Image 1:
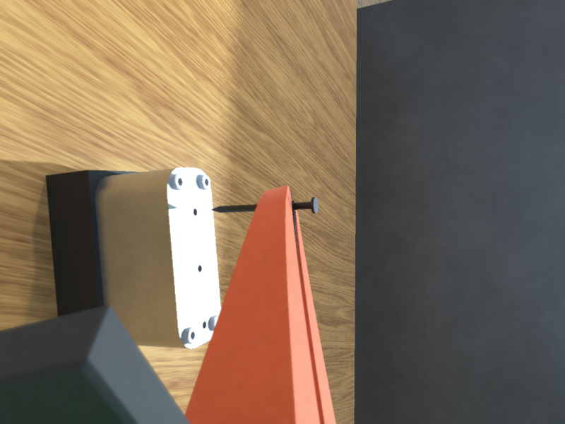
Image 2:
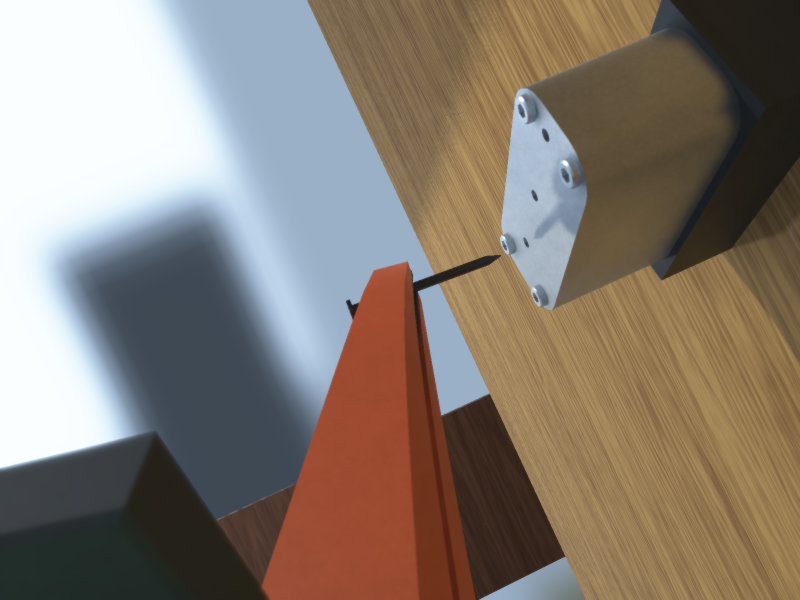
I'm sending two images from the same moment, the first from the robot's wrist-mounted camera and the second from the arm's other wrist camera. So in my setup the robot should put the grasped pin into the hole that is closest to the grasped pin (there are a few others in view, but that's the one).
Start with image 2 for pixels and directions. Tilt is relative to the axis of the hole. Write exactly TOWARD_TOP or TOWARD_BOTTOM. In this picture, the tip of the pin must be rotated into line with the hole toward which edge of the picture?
TOWARD_TOP
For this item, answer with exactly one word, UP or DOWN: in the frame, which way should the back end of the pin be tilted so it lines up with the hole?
DOWN
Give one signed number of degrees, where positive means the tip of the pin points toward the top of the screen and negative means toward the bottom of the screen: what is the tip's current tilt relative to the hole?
-3
